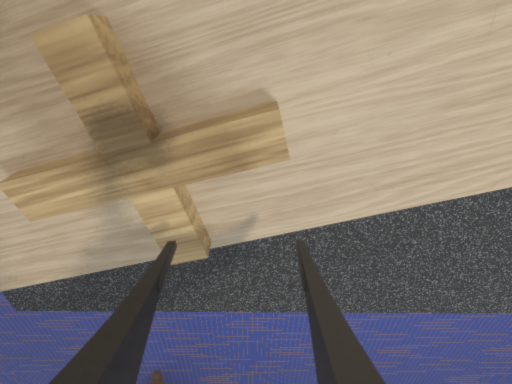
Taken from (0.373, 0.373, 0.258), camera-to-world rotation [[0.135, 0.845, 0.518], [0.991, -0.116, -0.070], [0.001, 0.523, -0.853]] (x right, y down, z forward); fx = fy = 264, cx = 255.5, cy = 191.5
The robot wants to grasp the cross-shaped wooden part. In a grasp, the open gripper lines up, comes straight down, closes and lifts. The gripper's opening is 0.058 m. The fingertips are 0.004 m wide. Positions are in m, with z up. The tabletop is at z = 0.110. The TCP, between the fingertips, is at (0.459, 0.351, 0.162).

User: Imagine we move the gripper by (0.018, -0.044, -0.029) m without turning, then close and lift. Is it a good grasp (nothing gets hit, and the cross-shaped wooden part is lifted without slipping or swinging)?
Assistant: No

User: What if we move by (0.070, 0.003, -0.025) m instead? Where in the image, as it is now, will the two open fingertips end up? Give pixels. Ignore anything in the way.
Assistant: (218, 293) and (300, 292)

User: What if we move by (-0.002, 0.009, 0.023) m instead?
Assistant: (181, 276) and (323, 276)

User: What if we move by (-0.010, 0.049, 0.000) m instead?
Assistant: (275, 216) and (403, 215)

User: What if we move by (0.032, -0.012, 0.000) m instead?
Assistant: (171, 288) and (276, 287)

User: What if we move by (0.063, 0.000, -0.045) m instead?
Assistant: (215, 263) and (292, 263)

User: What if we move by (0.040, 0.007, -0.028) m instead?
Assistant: (215, 258) and (304, 257)

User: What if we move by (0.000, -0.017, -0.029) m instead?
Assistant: (160, 212) and (259, 211)
